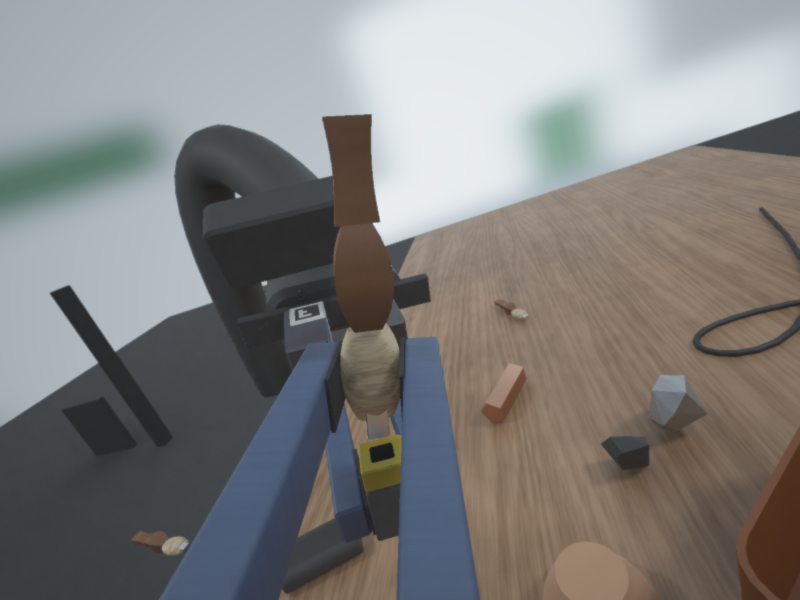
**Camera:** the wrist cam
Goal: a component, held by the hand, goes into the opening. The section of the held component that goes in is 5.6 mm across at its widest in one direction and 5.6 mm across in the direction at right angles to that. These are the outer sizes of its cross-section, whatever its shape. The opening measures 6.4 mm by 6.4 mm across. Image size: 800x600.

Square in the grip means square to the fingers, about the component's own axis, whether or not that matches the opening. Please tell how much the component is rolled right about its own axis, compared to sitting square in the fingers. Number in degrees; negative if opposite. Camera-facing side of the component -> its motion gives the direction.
11

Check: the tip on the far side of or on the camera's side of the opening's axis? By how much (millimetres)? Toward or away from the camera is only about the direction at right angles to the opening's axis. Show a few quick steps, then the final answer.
Tip at [377, 431], opening at [381, 452]
Gap along the axis ≈ 8.6 mm
Pushed straight in, it lands at [384, 459]
Its miss has a component of 7.2 px towards the camera
Scale that way ≈ 2.5 px/mm
Offset = 7.2 / 2.5 = 2.9 mm
So: Camera's side, 2.9 mm

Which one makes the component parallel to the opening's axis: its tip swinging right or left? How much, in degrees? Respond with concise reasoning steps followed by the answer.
Tip at [377, 431]
50 mm back along its center line: [358, 234]
If it were straight, that would be at [334, 237]
The difference has a component of 23.5 px right
At about 4.65 px/mm, that's 23.5 / 4.65 = 5.1 mm
Its rear end leans asin(5.1 / 50) = 6° that way, so its tip points left
So: Right, 6°

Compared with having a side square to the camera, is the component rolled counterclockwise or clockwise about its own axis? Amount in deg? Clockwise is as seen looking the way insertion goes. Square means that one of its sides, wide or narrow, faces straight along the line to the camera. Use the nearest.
Counterclockwise, 4°

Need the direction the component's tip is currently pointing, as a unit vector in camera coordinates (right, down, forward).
[0.07, 0.95, 0.30]

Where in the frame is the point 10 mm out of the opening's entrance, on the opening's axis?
[374, 420]

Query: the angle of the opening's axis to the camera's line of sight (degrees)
52°
